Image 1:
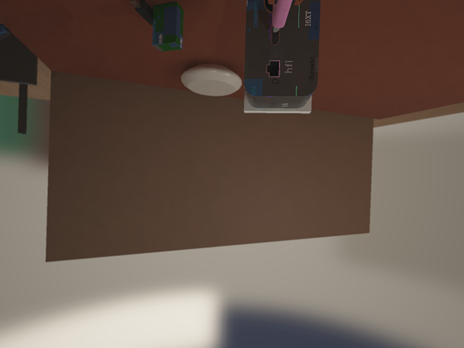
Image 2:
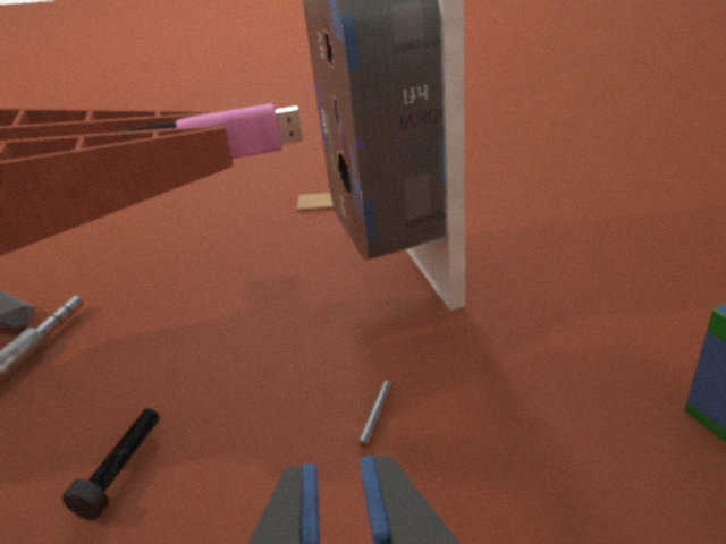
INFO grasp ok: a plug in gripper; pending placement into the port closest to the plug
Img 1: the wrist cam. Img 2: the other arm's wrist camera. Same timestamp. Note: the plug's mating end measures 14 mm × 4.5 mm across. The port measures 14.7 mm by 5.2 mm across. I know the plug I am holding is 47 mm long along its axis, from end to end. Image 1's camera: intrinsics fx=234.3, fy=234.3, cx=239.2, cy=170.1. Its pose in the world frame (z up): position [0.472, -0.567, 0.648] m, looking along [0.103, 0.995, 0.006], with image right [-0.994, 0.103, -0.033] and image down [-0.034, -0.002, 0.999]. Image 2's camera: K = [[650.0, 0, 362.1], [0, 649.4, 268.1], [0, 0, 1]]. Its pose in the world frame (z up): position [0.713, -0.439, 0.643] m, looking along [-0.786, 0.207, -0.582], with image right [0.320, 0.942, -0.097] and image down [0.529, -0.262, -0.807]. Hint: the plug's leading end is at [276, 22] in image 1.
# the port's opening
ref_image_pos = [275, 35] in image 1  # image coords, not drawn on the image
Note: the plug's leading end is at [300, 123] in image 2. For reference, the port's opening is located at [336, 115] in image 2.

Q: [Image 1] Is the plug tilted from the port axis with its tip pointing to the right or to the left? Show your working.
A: Tip at [276, 22]
20 mm back along its center line: [281, 3]
If it were straight, that would be at [278, 3]
The difference has a component of 3.3 px to the right
At about 1.55 px/mm, that's 3.3 / 1.55 = 2.1 mm
Its tail end leans asin(2.1 / 20) = 6° that way, so its tip points to the left
Answer: Left
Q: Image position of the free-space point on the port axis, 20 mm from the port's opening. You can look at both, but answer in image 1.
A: [276, 19]
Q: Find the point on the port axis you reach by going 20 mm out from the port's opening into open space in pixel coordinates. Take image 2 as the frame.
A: [289, 125]
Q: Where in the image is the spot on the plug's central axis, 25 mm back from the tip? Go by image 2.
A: [238, 133]
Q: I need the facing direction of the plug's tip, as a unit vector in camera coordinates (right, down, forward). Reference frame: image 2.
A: [0.97, -0.20, 0.13]
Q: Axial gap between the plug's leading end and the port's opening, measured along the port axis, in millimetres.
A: 15.7 mm
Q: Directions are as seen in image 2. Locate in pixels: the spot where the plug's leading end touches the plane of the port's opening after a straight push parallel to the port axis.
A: [336, 115]
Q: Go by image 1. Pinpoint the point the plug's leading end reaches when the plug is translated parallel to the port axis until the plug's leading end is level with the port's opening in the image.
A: [275, 35]
